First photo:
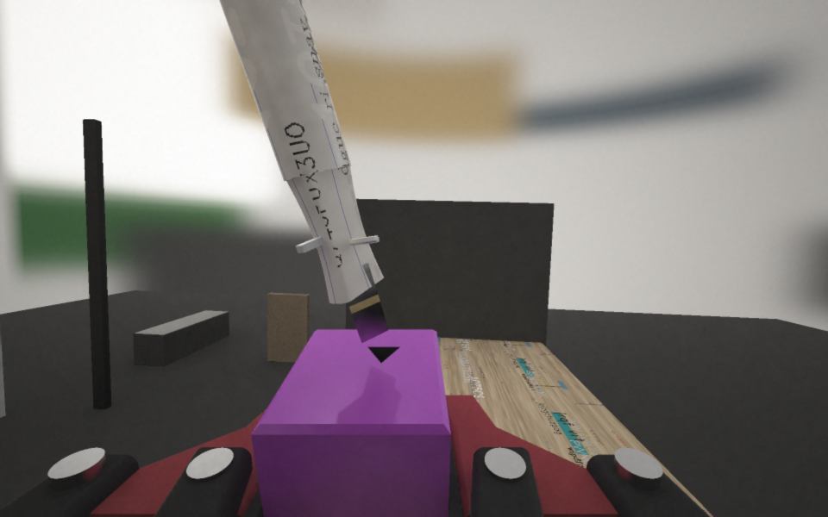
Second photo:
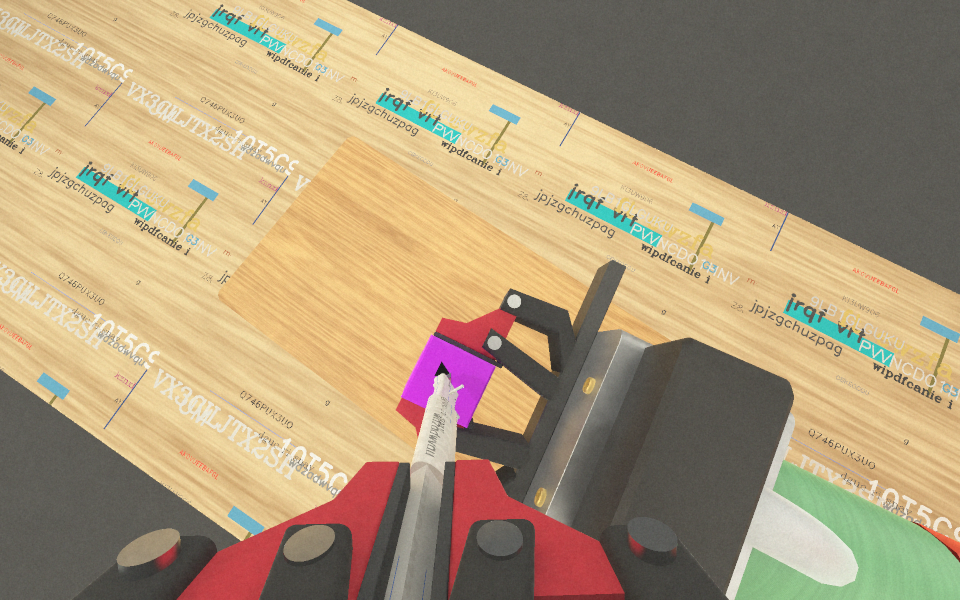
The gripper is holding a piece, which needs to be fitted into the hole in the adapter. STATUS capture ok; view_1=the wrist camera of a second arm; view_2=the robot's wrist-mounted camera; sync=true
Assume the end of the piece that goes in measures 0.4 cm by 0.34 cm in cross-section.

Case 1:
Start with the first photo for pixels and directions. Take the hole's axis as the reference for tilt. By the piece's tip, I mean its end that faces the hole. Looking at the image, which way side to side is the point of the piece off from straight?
Right

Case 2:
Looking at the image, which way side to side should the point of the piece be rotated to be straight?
Left

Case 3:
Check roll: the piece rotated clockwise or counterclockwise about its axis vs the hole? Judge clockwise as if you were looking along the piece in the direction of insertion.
Clockwise

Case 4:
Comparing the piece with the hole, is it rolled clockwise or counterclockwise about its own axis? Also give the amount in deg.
Clockwise, 31 degrees

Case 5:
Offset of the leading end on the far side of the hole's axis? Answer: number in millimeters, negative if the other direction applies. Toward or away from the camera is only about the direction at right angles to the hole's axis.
-2.0
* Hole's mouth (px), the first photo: (383, 352)
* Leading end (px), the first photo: (372, 334)
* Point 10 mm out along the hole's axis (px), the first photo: (381, 285)
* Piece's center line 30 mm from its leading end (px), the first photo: (294, 93)
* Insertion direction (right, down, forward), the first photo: [0.00, 0.96, 0.26]
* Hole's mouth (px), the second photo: (442, 370)
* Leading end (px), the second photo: (447, 378)
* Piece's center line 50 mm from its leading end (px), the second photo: (429, 493)
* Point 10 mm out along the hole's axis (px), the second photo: (443, 374)
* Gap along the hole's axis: 4.0 mm
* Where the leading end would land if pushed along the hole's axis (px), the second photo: (446, 377)
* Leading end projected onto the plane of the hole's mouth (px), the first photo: (373, 360)

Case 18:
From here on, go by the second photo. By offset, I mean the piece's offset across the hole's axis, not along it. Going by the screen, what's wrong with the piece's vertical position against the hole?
It's low

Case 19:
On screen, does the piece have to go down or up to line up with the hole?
Up

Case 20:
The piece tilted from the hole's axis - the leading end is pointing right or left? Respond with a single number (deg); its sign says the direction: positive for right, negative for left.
6

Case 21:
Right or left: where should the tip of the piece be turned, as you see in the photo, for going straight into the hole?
left
